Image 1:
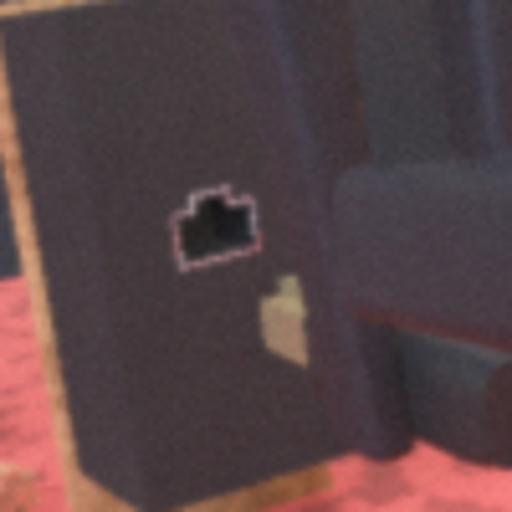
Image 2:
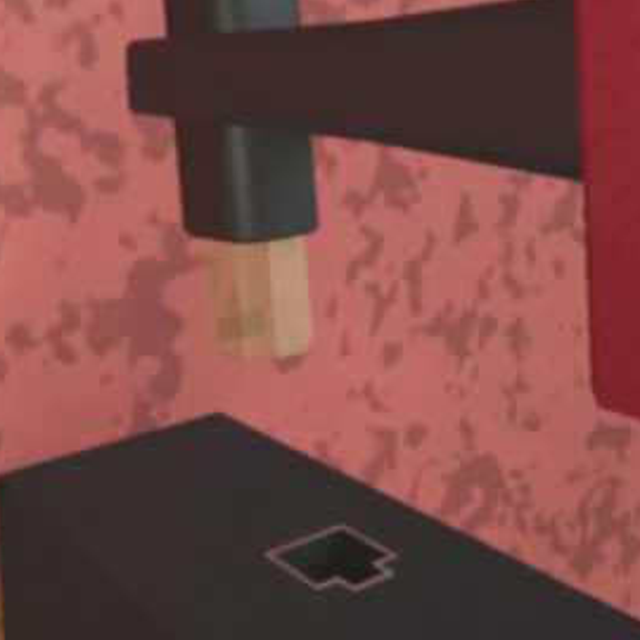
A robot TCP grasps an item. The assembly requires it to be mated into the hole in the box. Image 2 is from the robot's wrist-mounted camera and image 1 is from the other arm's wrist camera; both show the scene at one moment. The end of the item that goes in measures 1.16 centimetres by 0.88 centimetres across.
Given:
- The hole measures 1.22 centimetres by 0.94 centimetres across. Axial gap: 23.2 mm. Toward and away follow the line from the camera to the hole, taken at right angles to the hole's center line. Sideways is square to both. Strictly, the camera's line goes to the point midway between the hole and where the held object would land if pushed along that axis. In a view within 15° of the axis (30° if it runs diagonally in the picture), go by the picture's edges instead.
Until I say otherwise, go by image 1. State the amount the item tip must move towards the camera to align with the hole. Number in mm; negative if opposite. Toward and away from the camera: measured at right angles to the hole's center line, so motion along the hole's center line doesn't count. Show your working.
Image 1: tip at x=300, y=313, hole at x=216, y=232
Image 2: tip at x=260, y=347, hole at x=330, y=555
Let g be the gap along the axis, d the offset away from image 1's camera, and s the offset downward in image 1
s ≈ 8.2 mm
In image 1 it looks 13.5 mm out along the axis: 0.42 g + 0.91 d - 0.04 s = 13.5
In image 2 it looks 23.2 mm out along the axis: 0.87 g - 0.17 d + 0.46 s = 23.2
Solving: g = 23.2 mm, d = 4.5 mm
Answer: 4.5

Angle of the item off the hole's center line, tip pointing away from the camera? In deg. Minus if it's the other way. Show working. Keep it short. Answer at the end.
Tip at x=300, y=313
30 mm back along its center line: x=415, y=360
If it were straight, that would be at x=414, y=346
The difference has a component of 4.6 px further from the camera
At about 7.07 px/mm, that's 4.6 / 7.07 = 0.7 mm
Its tail end leans asin(0.7 / 30) = 1° that way, so its tip points nearer to the camera
Answer: -1

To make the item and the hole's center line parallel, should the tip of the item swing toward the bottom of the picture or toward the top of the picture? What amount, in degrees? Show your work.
Tip at x=300, y=313
30 mm back along its center line: x=415, y=360
If it were straight, that would be at x=414, y=346
The difference has a component of 13.1 px toward the bottom of the picture
At about 8.38 px/mm, that's 13.1 / 8.38 = 1.6 mm
Its tail end leans asin(1.6 / 30) = 3° that way, so its tip points toward the top of the picture
Answer: 3° down

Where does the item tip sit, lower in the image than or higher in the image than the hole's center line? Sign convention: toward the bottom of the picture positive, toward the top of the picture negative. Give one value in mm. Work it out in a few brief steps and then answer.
Tip at x=300, y=313, hole at x=216, y=232
Gap along the axis ≈ 23.2 mm
Pushed straight in, it lands at x=229, y=293
Its miss has a component of 55.5 px toward the bottom of the picture
Scale that way ≈ 6.75 px/mm
Offset = 55.5 / 6.75 = 8.2 mm
Answer: 8.2

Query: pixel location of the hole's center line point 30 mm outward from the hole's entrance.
x=309, y=252

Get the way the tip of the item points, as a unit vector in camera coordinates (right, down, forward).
[-0.46, -0.13, 0.88]

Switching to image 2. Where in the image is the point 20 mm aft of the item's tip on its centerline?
x=247, y=194

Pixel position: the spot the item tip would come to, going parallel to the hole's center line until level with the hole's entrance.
x=269, y=521
